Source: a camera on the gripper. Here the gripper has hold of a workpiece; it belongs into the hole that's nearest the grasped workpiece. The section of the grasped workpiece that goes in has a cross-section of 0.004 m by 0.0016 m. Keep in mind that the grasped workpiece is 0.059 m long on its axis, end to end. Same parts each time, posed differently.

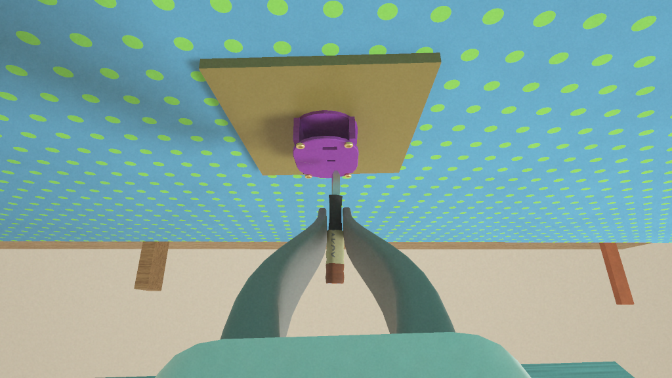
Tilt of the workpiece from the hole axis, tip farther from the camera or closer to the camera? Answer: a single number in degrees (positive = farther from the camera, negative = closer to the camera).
-1

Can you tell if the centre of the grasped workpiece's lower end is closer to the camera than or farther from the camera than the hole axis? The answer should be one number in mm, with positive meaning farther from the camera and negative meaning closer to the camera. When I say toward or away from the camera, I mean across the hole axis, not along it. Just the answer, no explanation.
-1.7

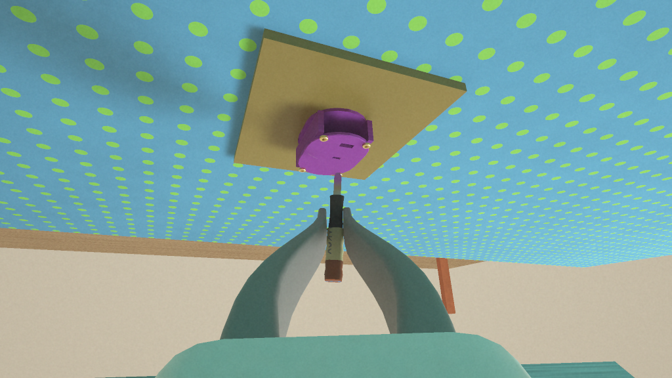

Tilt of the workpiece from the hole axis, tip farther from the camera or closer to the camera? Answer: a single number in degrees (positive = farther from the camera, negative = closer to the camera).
+6

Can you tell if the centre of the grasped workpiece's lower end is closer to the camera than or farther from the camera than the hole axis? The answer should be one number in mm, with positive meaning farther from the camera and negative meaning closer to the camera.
-3.0
